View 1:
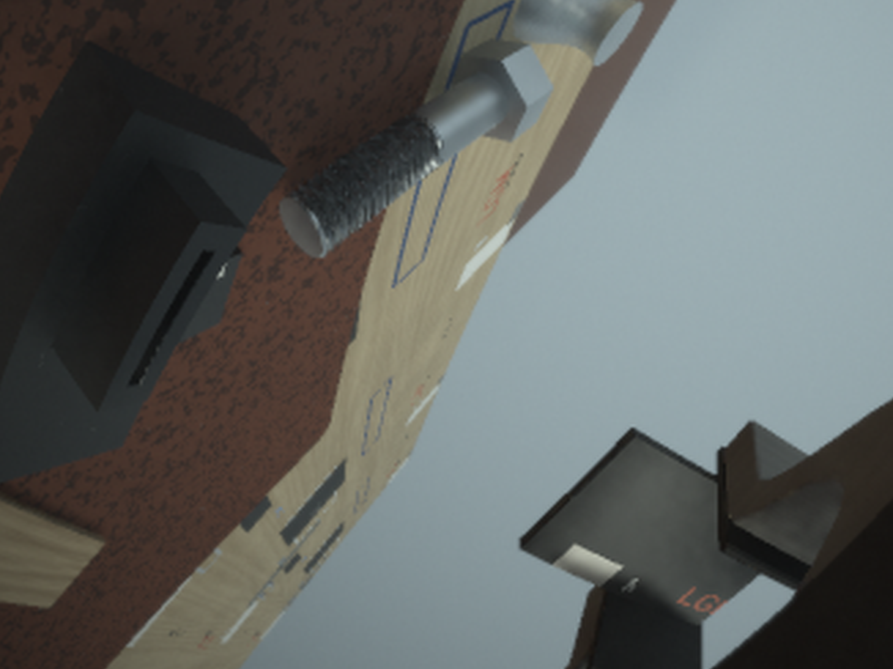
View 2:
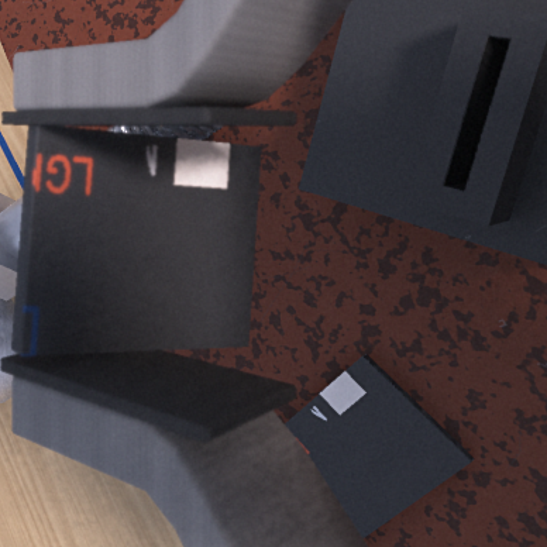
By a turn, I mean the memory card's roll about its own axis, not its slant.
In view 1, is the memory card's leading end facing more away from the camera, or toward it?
Toward
